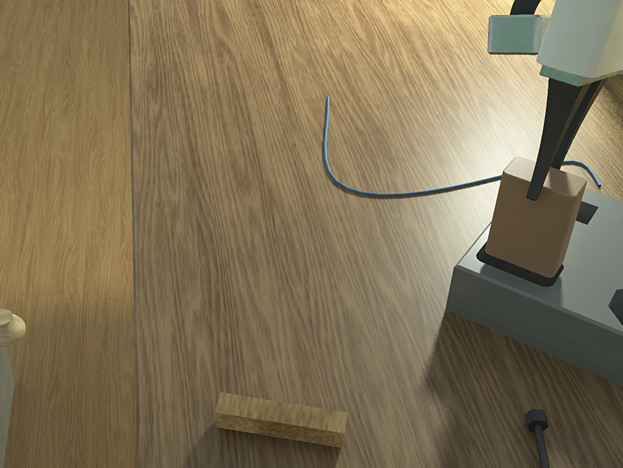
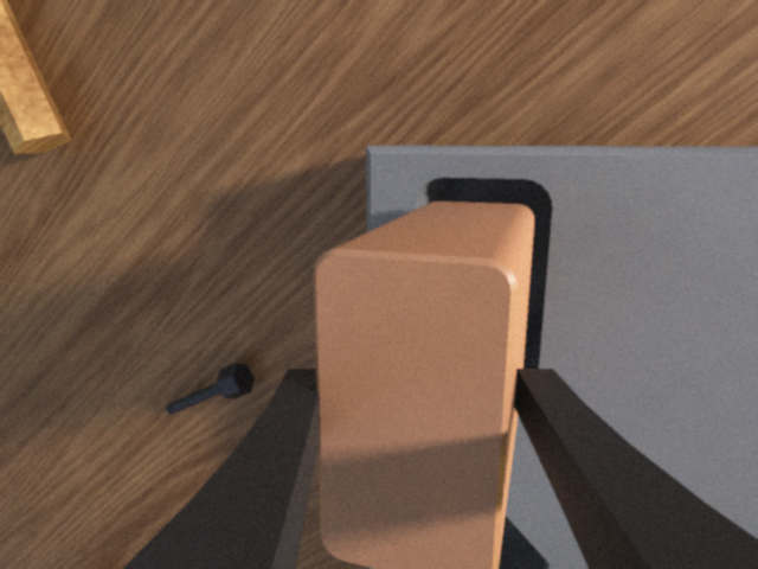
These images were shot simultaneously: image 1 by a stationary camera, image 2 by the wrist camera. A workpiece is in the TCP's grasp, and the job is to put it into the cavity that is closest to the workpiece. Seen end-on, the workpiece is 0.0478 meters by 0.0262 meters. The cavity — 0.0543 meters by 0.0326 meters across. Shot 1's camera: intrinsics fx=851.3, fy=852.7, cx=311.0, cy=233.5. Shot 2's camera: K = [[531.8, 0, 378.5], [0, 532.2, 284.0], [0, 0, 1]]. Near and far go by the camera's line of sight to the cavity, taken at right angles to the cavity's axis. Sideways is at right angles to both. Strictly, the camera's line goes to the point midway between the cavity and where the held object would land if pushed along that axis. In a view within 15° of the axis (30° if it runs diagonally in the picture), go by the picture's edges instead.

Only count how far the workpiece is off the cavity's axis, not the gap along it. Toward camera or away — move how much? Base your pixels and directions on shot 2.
2.0 mm toward the camera.
